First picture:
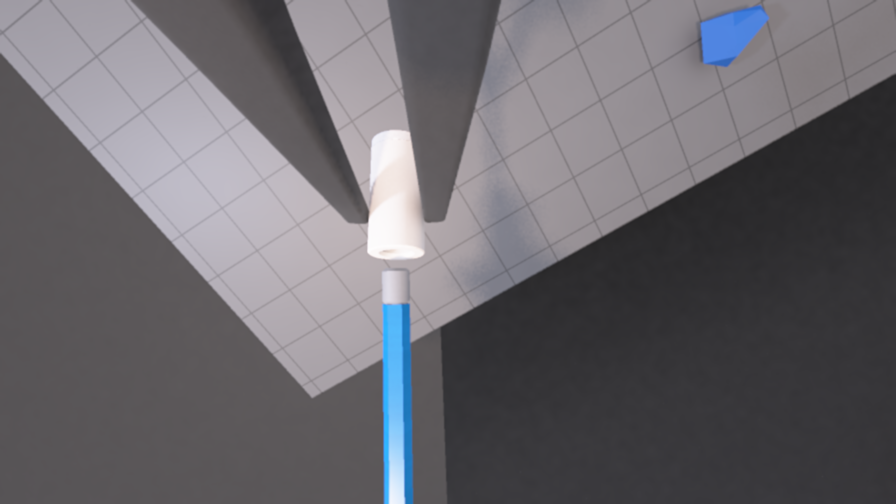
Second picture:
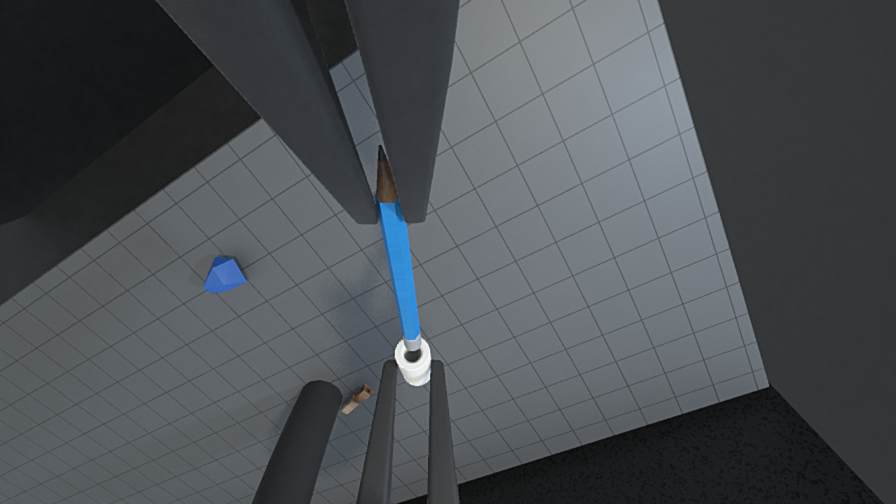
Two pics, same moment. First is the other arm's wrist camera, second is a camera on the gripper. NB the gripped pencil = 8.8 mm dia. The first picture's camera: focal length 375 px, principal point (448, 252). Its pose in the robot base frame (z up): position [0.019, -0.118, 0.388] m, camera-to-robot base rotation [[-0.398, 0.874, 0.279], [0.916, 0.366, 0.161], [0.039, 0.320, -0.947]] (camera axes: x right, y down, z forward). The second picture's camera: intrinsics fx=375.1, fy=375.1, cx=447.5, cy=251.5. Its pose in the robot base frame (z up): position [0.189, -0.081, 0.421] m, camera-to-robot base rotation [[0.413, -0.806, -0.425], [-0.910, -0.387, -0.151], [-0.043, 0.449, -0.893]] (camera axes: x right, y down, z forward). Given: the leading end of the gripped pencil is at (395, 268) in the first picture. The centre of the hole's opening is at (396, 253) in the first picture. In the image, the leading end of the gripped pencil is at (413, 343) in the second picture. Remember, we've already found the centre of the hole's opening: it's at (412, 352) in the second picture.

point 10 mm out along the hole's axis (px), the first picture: (395, 284)
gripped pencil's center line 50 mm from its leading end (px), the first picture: (397, 426)
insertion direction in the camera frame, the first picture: [-0.02, -0.97, 0.24]
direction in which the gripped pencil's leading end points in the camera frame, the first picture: [-0.02, -1.00, 0.06]
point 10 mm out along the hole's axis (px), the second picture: (410, 346)
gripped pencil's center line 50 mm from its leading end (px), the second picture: (403, 285)
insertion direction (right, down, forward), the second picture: [0.00, 0.51, 0.86]
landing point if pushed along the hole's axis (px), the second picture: (413, 346)
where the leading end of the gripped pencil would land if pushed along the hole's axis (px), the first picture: (396, 255)

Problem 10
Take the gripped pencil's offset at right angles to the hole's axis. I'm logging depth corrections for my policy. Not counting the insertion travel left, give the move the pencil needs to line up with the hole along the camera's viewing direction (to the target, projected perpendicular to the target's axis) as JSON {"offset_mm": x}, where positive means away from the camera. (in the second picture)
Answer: {"offset_mm": -2.9}

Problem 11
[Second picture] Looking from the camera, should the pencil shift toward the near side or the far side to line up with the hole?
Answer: Near side

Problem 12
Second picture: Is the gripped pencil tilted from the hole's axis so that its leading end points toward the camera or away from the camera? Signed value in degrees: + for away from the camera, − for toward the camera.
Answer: -10

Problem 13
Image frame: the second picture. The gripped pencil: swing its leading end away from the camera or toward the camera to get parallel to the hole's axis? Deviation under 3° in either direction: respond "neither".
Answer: away

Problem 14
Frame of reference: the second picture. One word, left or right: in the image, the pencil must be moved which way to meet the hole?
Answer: left

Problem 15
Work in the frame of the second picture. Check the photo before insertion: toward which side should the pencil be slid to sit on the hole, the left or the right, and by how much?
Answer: The left, 1.6 mm

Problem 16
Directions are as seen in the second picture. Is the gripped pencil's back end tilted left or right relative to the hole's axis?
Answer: right

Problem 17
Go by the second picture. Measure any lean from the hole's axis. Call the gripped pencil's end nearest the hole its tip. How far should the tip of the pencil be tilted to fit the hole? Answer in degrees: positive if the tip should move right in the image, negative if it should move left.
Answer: +3°

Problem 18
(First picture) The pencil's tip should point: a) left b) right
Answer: b

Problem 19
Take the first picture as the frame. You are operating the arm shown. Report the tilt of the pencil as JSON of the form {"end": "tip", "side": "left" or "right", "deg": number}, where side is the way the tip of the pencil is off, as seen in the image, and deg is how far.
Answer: {"end": "tip", "side": "left", "deg": 2}

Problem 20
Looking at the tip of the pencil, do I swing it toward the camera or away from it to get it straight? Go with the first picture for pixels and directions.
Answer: Away

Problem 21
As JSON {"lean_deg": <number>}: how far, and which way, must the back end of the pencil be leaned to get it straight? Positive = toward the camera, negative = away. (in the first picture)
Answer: {"lean_deg": 10}
